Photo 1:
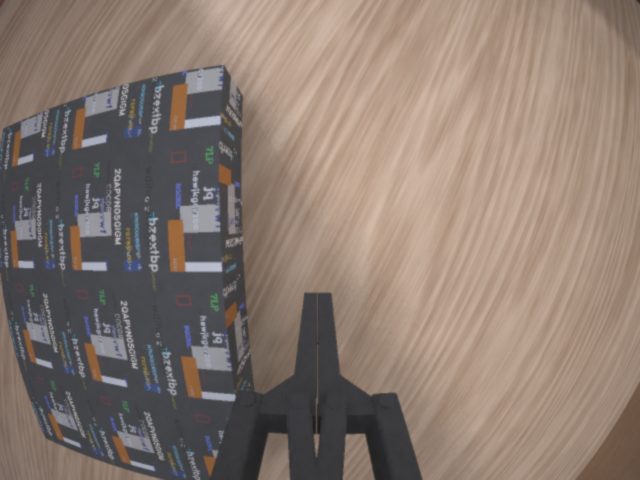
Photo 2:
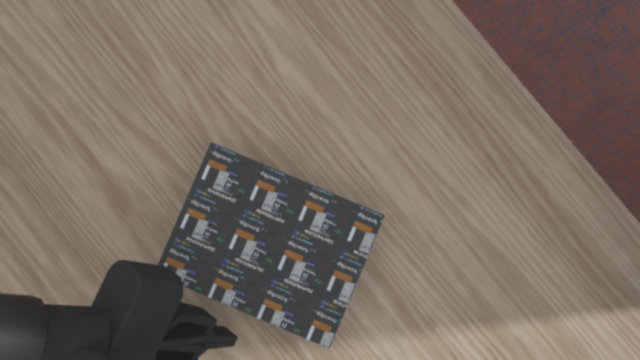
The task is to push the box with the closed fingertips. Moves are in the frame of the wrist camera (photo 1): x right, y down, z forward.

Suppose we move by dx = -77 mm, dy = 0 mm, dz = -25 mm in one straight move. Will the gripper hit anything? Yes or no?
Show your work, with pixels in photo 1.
Path of the gripper's tip: (317, 309) to (116, 314)
Height above the table: 15 mm to 40 mm
After 28 mm, a finger hits the box at (230, 365).
Answer: Yes
